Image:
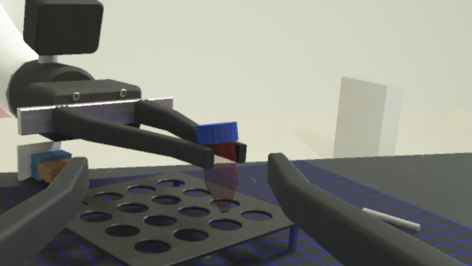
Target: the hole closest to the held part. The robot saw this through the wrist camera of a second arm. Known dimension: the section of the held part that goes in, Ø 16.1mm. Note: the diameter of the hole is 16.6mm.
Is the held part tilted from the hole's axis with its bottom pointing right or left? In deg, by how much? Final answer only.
9 degrees right
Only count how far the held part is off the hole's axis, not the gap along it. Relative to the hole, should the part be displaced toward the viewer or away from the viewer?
Away from the viewer
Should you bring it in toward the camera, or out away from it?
Out away from it
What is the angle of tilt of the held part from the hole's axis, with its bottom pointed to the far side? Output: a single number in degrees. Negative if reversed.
-9
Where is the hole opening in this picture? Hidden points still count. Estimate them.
[225, 224]
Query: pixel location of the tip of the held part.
[224, 211]
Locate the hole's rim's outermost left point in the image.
[208, 222]
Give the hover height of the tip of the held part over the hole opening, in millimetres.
7.8
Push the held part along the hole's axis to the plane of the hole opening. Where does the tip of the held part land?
[223, 226]
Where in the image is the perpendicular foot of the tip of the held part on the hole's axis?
[226, 209]
